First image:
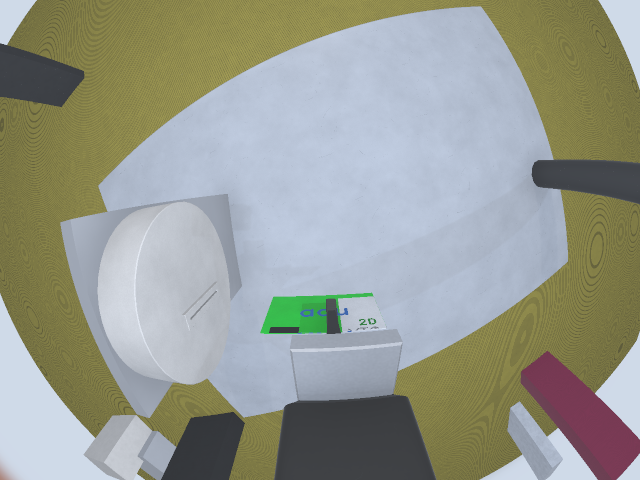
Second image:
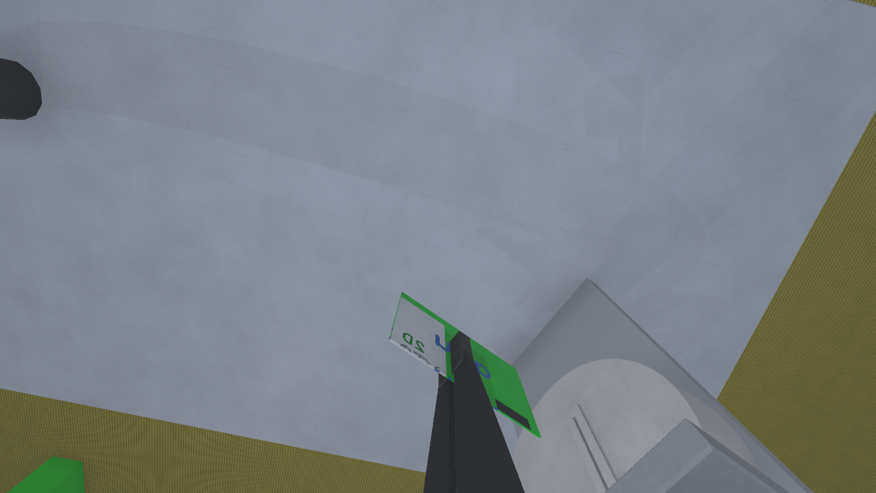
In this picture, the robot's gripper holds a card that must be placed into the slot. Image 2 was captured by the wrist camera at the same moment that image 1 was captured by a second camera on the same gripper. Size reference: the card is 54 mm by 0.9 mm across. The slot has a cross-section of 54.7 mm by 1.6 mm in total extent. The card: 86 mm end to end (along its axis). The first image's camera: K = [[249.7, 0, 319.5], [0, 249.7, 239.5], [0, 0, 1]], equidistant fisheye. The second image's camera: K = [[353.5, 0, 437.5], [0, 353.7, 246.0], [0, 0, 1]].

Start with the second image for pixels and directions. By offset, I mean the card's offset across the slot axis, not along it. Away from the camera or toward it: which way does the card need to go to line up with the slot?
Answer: away
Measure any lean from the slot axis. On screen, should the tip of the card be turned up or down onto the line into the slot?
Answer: up
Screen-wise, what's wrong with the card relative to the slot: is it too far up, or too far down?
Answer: It's too far up on the screen.
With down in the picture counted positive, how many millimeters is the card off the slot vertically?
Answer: -6.9 mm
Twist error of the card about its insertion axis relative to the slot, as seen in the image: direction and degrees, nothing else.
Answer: counterclockwise 2°
